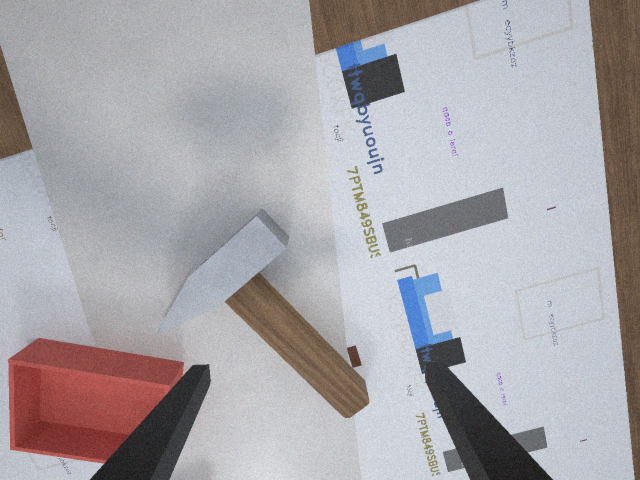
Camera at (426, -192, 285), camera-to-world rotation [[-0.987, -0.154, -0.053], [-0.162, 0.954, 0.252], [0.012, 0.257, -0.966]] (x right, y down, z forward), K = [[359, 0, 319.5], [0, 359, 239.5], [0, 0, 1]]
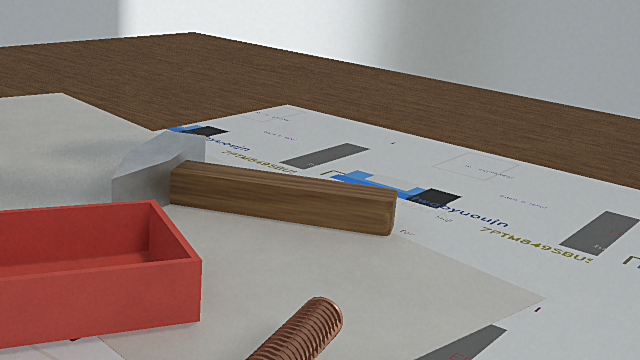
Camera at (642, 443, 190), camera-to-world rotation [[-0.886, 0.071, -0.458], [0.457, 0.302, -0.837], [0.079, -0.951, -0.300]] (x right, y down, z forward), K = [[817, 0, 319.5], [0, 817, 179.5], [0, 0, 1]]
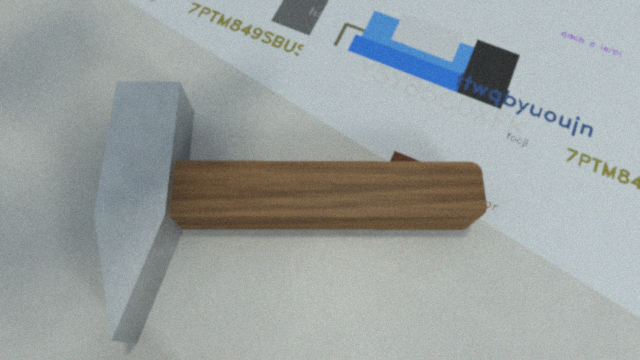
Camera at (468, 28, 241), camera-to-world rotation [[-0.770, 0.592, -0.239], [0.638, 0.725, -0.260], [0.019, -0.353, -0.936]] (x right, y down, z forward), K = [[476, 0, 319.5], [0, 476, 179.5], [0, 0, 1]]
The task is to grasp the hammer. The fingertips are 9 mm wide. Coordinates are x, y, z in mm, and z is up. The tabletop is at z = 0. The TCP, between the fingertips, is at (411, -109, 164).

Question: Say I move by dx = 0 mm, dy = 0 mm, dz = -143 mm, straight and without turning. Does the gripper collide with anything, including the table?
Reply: Yes
